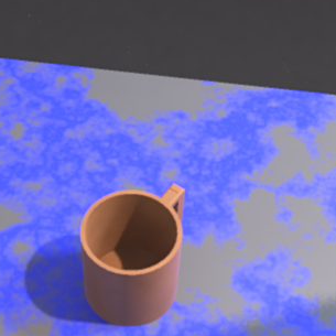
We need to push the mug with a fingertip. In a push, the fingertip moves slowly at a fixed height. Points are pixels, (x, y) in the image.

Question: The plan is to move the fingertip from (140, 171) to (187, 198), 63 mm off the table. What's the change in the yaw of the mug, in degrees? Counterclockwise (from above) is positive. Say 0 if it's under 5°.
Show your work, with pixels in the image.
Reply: In the image, it goes mostly right.
The center of mass is at (135, 258). Projected to the push's height, it's at (135, 240).
The push's line passes above the center of mass.
Pushing right, above the center of mass, turns it clockwise.
Answer: -24
